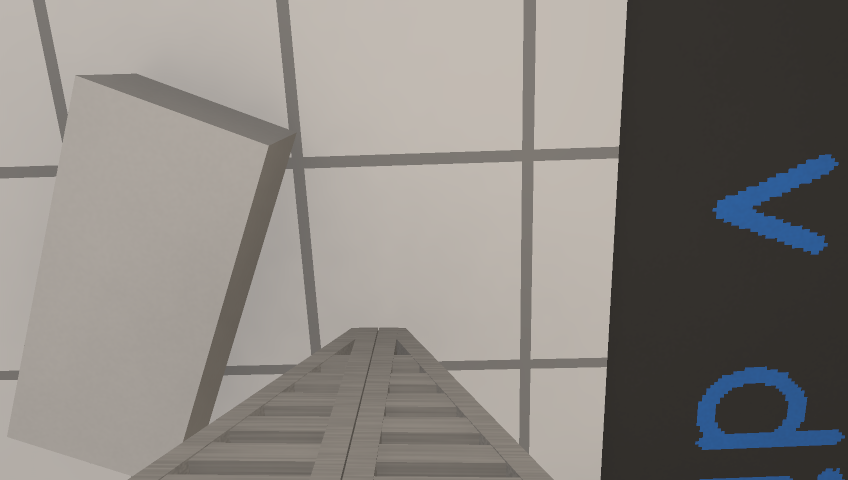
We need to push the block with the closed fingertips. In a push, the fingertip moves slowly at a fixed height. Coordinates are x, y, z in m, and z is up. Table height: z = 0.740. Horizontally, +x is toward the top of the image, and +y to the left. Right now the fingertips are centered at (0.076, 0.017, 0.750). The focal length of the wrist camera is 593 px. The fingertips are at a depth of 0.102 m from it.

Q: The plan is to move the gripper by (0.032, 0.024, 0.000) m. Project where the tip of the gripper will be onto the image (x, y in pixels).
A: (224, 185)

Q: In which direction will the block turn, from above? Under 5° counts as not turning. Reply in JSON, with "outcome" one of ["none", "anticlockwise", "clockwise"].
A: {"outcome": "anticlockwise"}
